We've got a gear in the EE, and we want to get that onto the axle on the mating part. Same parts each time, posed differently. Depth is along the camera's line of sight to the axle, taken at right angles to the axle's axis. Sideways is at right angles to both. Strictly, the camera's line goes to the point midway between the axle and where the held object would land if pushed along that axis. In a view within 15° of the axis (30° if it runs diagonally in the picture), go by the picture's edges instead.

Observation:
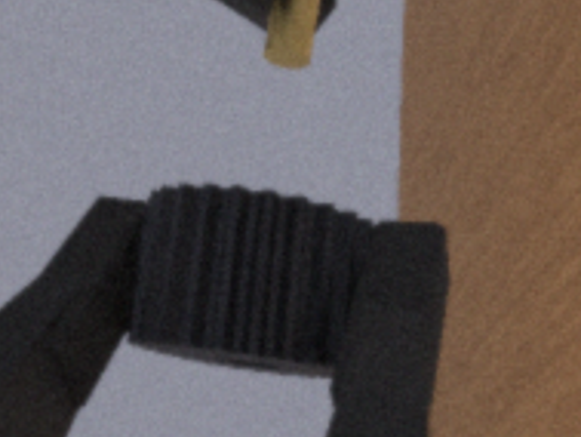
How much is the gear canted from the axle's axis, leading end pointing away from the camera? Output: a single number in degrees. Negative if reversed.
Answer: 0
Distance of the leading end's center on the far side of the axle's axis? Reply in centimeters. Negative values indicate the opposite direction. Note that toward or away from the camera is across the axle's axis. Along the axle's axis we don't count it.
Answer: 0.00

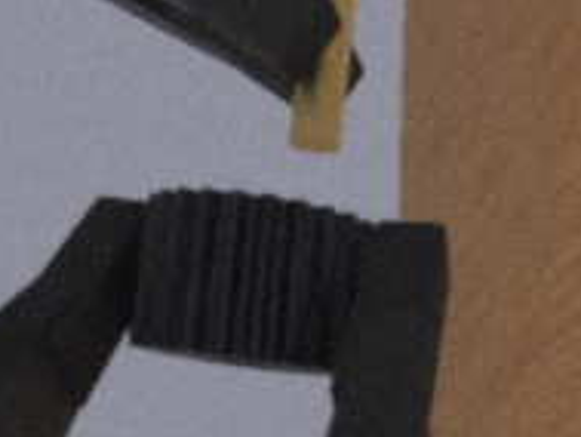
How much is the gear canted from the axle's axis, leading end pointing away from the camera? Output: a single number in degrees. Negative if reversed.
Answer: 0
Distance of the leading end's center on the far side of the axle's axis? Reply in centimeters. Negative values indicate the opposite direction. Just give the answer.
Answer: 0.50

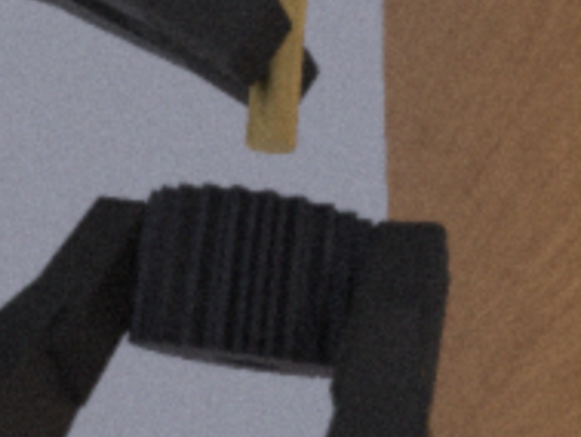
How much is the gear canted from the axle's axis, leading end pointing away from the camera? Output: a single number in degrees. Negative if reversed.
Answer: 1
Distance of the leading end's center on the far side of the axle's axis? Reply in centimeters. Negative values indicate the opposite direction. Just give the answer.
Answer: 0.25

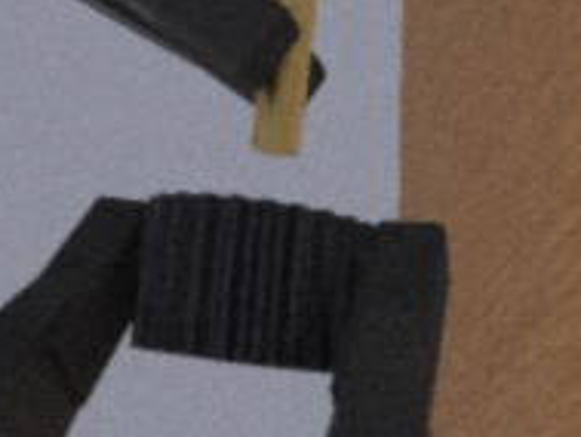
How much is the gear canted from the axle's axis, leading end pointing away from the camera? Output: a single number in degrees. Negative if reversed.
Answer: 0
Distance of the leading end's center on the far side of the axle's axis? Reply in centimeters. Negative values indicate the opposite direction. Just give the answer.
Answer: -0.10

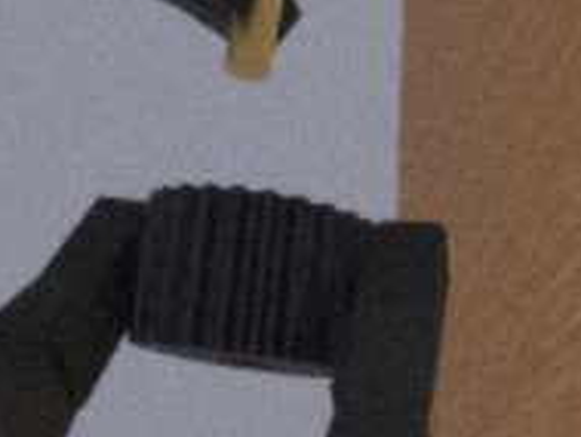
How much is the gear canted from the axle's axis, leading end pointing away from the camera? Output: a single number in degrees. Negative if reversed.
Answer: 0

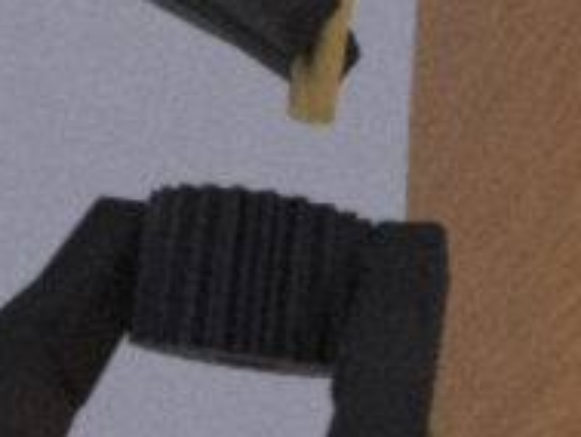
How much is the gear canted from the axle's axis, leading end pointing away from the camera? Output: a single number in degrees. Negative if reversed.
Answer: -1

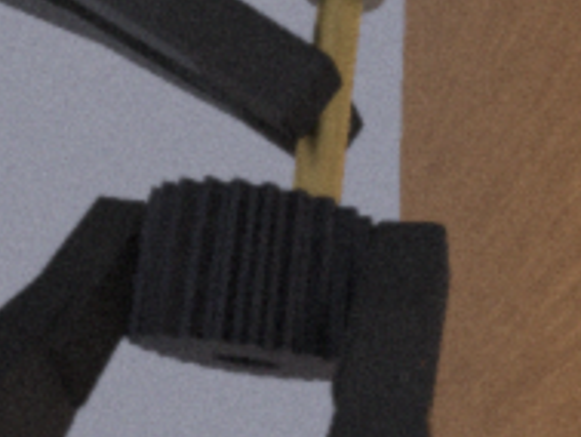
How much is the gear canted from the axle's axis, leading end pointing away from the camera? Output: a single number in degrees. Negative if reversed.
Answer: 3
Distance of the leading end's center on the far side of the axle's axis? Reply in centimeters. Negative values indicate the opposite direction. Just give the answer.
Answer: -0.13
